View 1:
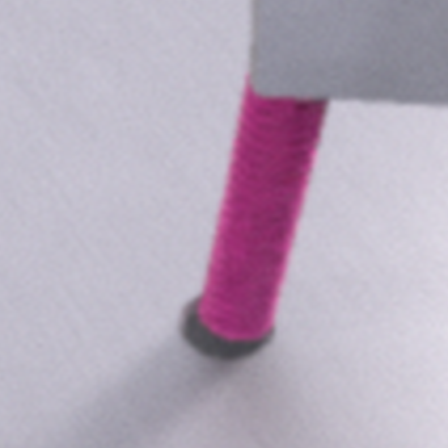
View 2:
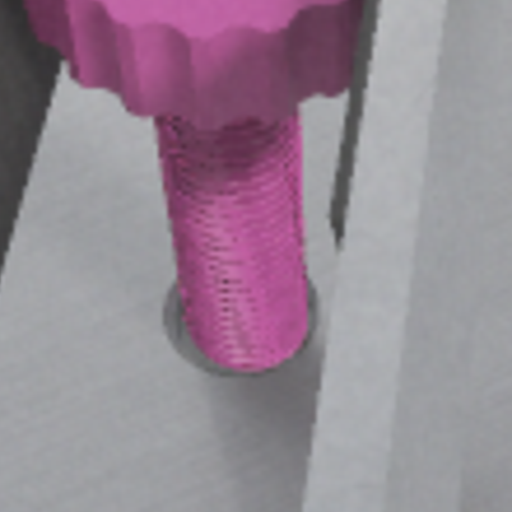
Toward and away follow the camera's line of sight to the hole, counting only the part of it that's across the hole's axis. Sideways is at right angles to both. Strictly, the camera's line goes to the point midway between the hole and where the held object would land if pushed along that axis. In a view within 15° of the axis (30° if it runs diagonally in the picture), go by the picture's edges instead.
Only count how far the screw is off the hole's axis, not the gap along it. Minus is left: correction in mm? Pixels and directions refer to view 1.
-1.1 mm
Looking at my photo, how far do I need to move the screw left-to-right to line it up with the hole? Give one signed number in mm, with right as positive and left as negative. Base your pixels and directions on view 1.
-1.1 mm
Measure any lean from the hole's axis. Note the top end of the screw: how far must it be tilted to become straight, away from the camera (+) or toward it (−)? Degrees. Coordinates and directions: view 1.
-7°
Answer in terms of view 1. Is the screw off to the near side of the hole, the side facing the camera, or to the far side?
far
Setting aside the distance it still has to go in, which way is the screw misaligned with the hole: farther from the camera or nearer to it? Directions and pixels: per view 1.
Farther
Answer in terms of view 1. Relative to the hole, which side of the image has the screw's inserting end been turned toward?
Left
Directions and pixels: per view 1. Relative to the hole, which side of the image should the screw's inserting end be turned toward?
Right
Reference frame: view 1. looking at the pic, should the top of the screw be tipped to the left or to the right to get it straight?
left
